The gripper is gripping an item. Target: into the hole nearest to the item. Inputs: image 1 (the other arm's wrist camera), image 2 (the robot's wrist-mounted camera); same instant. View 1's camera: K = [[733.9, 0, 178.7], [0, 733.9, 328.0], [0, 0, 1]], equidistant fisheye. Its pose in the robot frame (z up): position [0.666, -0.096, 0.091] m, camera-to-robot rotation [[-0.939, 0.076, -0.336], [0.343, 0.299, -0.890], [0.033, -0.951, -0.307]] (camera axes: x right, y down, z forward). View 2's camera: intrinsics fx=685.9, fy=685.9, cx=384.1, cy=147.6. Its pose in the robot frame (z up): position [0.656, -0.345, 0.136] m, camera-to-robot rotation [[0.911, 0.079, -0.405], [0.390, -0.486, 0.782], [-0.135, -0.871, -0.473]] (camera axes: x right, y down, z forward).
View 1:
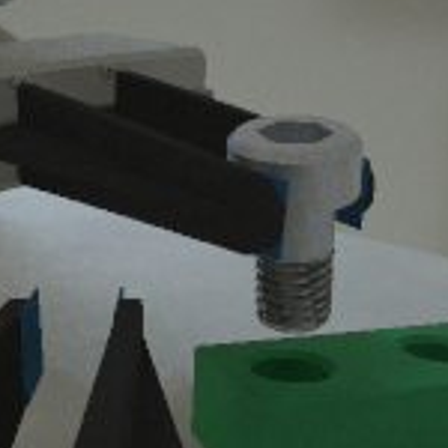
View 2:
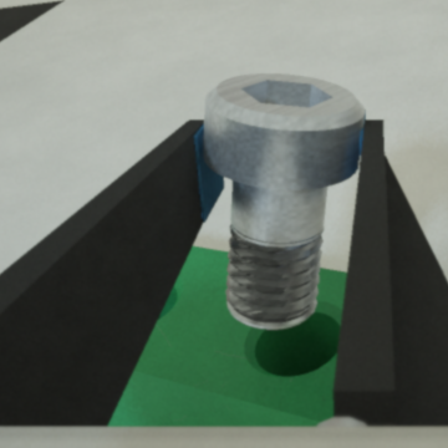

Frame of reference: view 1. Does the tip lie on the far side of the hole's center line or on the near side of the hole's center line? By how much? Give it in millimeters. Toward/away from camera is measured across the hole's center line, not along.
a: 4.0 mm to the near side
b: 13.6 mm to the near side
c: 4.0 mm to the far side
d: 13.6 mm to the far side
c
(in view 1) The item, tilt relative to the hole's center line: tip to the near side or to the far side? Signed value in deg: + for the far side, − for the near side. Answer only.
+16
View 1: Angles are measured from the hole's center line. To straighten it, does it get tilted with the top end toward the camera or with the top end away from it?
Top away
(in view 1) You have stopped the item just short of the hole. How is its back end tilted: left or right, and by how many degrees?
Left, 3°
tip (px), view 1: (293, 313)
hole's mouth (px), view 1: (290, 364)
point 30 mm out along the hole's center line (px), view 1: (299, 250)
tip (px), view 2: (271, 304)
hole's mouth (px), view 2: (297, 335)
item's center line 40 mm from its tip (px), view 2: (284, 134)
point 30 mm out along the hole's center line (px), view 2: (269, 230)
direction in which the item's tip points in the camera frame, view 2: [-0.12, 0.93, 0.36]
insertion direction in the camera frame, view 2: [0.13, 0.87, 0.47]
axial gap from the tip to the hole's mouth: 12.5 mm
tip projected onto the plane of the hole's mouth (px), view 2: (283, 345)
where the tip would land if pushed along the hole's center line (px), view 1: (289, 359)
